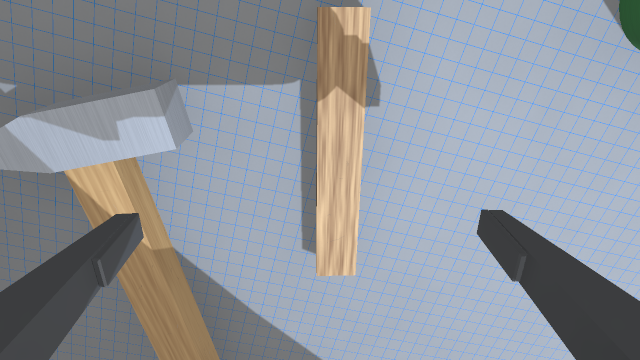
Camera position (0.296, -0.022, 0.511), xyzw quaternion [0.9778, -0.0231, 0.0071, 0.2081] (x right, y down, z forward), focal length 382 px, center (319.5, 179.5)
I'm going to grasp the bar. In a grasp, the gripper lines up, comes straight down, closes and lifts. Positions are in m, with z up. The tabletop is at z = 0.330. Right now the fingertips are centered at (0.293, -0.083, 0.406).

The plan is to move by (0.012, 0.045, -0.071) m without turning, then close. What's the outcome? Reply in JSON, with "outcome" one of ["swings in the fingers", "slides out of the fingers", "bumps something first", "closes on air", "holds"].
{"outcome": "holds"}

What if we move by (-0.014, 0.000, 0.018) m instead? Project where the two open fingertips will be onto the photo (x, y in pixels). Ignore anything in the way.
(64, 261) and (455, 256)

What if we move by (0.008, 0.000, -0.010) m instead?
(177, 208) and (488, 205)

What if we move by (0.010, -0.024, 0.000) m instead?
(188, 283) and (498, 279)

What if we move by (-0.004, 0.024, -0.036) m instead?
(155, 119) and (437, 118)

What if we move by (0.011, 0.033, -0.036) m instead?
(190, 93) and (480, 92)

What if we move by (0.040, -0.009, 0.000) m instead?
(273, 242) and (596, 238)
